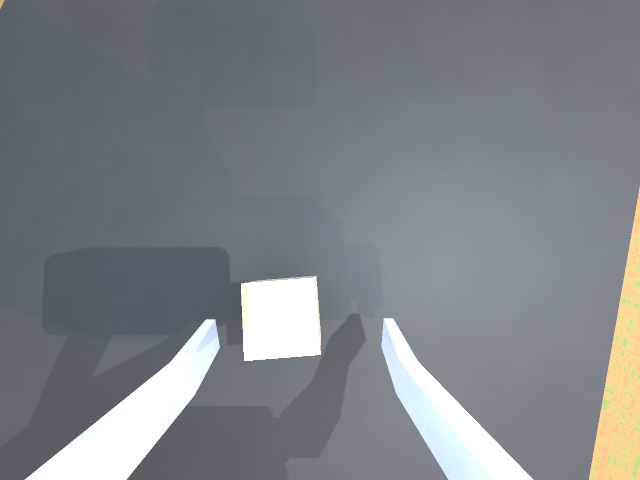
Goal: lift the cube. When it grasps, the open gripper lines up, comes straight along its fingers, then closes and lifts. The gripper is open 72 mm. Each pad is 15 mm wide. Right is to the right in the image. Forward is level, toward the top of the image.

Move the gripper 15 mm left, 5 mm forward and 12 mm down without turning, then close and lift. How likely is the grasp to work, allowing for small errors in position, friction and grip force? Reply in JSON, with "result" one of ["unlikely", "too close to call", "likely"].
{"result": "likely"}

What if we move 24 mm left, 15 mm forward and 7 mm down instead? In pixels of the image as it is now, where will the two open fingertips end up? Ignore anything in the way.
(174, 296) and (326, 295)

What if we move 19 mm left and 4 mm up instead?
(168, 335) and (338, 334)
